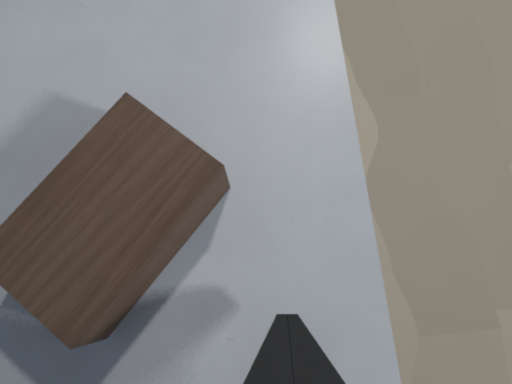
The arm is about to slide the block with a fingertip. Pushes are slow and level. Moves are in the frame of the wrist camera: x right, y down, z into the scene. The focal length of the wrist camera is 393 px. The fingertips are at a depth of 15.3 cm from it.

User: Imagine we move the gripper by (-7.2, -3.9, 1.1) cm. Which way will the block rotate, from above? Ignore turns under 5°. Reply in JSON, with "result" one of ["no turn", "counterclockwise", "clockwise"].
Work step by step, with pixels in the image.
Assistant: The push goes from (286, 319) to (111, 216).
In the image, it goes mostly left.
The center of mass is at (116, 218).
The push's line passes through the center of mass.
Pushing left, through the center of mass, slides it with almost no turn.
Answer: {"result": "no turn"}

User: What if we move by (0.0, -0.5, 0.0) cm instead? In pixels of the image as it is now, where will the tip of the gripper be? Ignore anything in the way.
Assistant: (286, 305)

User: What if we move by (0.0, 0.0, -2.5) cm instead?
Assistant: (292, 344)

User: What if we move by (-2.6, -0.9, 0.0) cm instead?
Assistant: (218, 296)

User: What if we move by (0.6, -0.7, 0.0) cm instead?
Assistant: (301, 301)

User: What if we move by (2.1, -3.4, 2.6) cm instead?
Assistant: (327, 226)
